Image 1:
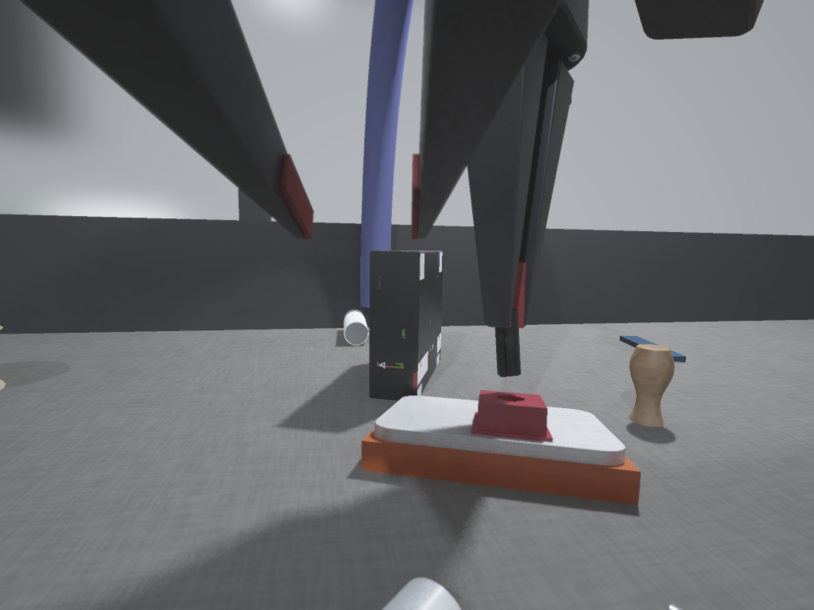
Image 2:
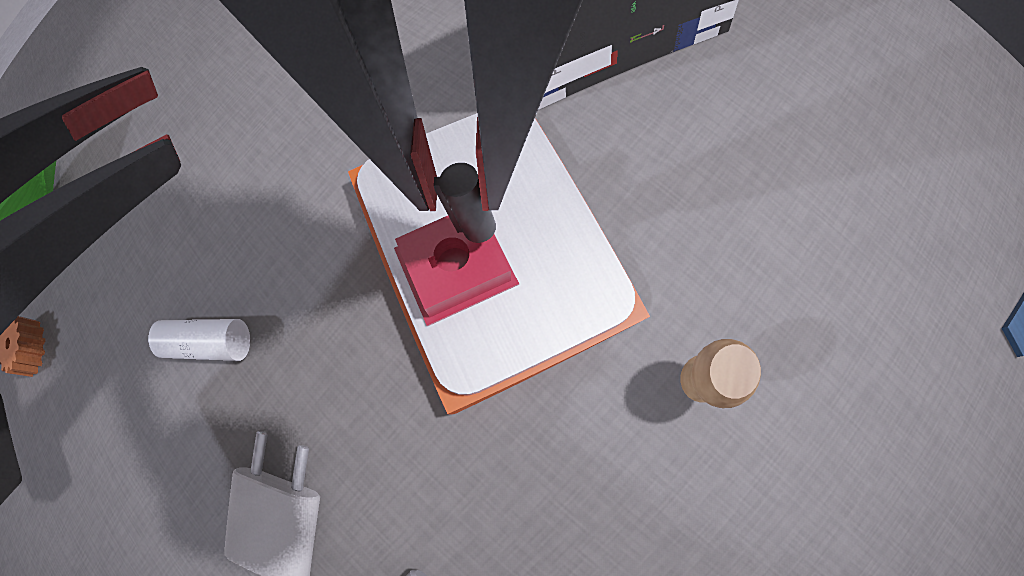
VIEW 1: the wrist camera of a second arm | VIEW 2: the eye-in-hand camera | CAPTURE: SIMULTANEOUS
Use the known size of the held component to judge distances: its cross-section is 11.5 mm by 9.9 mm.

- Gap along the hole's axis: 0.85 cm
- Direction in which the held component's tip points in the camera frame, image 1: [0.06, 1.00, 0.06]
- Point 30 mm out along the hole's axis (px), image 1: (514, 323)
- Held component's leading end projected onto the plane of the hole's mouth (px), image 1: (508, 393)
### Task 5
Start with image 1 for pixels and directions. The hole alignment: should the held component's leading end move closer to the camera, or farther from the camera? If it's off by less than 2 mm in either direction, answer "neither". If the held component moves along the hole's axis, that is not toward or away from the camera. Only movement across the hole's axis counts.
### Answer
Closer
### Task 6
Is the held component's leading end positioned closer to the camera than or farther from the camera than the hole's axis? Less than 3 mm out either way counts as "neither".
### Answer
Farther
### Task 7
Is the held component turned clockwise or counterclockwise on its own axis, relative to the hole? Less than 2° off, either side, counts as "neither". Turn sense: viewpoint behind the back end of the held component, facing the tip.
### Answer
Clockwise
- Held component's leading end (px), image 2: (479, 227)
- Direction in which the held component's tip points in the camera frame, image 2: [0.13, 0.32, 0.94]
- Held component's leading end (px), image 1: (509, 373)
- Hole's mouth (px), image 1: (510, 398)
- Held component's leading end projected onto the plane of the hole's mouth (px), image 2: (481, 238)
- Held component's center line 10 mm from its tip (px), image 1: (507, 350)
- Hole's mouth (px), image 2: (451, 254)
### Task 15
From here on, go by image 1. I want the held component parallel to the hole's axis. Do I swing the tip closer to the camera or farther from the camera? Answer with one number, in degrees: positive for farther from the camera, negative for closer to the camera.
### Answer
-6
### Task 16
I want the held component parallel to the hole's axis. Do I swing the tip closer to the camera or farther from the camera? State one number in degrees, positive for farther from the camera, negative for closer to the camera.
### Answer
-6
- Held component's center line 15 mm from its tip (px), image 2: (468, 203)
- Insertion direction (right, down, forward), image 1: [-0.05, 1.00, -0.02]
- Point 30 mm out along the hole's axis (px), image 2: (438, 212)
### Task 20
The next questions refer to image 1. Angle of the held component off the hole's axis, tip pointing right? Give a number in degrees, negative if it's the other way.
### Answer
+5
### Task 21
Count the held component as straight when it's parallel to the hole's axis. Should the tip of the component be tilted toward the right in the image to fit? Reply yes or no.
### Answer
no
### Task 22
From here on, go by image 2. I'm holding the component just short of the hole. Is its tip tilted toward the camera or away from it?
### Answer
Toward the camera.
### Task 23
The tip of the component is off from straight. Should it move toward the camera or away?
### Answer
away
